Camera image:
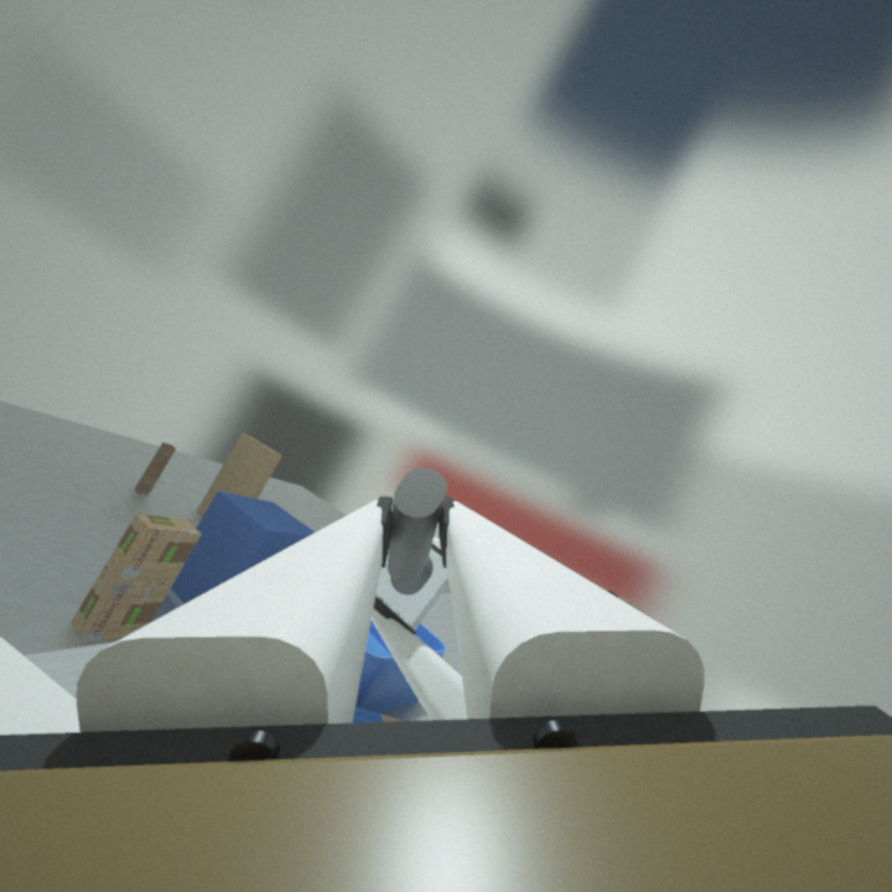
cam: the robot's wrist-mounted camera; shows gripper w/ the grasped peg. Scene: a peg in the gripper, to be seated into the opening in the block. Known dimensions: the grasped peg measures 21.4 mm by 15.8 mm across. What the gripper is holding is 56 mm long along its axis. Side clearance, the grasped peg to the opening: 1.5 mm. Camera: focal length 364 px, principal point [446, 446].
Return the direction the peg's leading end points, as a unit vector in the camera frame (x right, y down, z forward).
[-0.16, 0.66, 0.73]
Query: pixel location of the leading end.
[408, 561]
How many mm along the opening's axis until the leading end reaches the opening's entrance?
Unclear when looking along the axis: about 12 to 33 mm. A look from the side would help.
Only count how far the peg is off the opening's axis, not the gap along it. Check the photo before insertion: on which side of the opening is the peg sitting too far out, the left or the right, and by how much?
The left, 1.9 mm
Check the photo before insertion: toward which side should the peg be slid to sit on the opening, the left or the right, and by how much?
The right, 1.9 mm
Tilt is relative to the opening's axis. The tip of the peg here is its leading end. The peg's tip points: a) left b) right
a
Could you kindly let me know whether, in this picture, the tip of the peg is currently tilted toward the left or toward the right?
The tip is tilted toward the left.
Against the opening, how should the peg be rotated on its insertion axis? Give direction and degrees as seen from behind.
Clockwise 11°
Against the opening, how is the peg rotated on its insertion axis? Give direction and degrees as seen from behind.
Anticlockwise 11°
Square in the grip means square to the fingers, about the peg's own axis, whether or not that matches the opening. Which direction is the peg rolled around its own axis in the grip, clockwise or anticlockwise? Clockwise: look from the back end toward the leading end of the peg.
clockwise
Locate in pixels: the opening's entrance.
[412, 571]
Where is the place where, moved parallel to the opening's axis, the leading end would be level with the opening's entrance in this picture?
[408, 576]
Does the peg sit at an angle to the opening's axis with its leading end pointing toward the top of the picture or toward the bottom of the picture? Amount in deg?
9° down
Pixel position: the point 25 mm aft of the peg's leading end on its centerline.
[412, 534]
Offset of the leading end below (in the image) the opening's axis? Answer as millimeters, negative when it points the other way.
2.6
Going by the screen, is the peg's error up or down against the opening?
The error is down on the screen.
